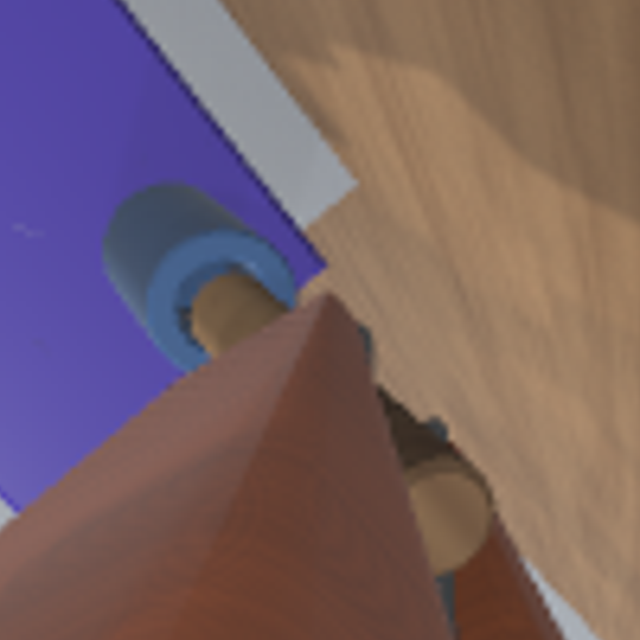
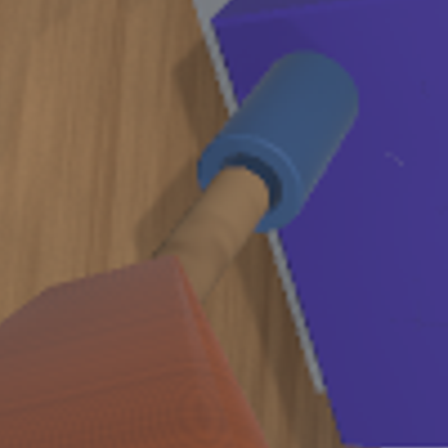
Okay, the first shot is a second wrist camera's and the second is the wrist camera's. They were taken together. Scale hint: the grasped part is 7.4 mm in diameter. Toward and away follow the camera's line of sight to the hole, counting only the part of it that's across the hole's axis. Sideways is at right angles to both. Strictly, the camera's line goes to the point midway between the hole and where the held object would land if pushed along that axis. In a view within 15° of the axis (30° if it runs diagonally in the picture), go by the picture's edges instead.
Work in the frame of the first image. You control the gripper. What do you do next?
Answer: It's lined up and straight, so push it straight in.

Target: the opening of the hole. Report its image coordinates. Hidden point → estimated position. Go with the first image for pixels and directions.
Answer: [224, 305]

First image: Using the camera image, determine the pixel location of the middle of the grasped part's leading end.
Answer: [230, 312]

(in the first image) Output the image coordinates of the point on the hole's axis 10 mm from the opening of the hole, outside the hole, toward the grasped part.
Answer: [252, 335]

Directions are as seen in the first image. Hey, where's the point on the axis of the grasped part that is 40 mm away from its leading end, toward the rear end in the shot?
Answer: [384, 467]

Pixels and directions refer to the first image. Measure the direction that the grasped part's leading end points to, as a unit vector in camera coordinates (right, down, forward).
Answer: [-0.33, -0.13, 0.93]

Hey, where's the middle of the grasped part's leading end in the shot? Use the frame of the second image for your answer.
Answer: [242, 191]

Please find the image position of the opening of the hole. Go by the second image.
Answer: [248, 185]

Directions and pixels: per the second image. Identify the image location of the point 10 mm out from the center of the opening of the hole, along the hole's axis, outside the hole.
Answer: [216, 230]

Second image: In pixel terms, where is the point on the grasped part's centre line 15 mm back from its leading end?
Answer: [191, 260]

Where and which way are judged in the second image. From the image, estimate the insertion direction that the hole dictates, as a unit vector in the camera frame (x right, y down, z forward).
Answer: [0.41, -0.47, 0.79]

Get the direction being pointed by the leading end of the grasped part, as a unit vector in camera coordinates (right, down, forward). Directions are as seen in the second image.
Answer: [0.41, -0.46, 0.79]

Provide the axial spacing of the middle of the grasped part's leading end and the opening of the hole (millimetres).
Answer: 1.7 mm

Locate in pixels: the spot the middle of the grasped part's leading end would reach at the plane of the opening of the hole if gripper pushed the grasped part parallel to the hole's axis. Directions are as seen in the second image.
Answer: [247, 184]

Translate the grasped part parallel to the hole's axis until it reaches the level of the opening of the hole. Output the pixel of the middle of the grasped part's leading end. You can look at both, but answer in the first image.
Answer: [225, 308]
